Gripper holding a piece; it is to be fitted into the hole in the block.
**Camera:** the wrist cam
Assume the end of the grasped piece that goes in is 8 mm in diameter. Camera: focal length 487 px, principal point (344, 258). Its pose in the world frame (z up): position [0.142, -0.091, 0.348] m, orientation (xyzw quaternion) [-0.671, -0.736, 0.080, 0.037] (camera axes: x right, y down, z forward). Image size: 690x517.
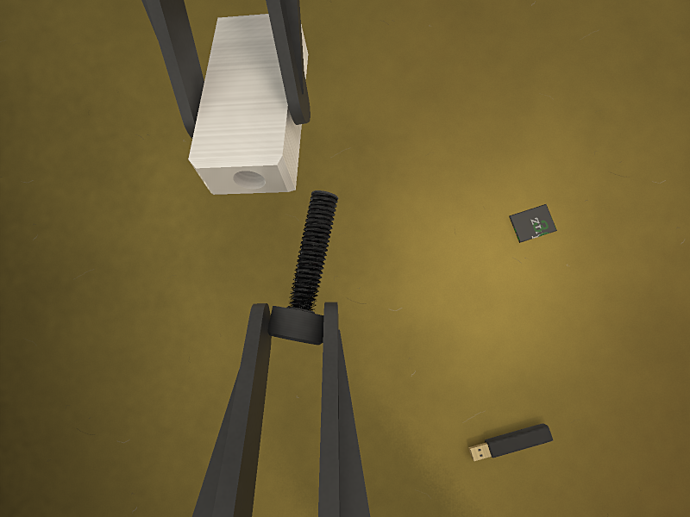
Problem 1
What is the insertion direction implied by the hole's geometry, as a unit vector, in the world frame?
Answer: [-0.96, -0.07, -0.26]

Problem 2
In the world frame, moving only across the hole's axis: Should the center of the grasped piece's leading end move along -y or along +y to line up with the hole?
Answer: -y

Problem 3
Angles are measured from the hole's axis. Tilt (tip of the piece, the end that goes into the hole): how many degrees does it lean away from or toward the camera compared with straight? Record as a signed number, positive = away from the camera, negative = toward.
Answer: -17°

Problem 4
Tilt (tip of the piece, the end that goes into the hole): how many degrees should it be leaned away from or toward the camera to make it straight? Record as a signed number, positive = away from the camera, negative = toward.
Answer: 17°

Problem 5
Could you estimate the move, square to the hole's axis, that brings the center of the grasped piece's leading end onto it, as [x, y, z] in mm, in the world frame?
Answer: [1.1, -21.5, 1.6]

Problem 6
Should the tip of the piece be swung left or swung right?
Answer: It should be swung left.

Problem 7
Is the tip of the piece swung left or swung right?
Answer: It's swung right.

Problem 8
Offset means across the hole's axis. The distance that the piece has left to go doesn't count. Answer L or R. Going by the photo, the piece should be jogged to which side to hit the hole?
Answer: L

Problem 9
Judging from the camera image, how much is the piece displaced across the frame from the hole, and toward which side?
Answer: 21.4 mm toward the right

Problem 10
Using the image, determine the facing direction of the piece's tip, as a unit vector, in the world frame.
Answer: [-1.00, 0.10, 0.00]
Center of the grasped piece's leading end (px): (325, 194)
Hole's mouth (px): (249, 180)
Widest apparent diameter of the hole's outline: 33 px
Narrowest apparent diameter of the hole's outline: 17 px
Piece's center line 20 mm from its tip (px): (310, 264)
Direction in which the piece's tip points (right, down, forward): [0.19, -0.97, 0.15]
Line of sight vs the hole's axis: 57 deg
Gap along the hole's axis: 3.6 mm
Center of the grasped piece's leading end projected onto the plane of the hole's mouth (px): (325, 183)
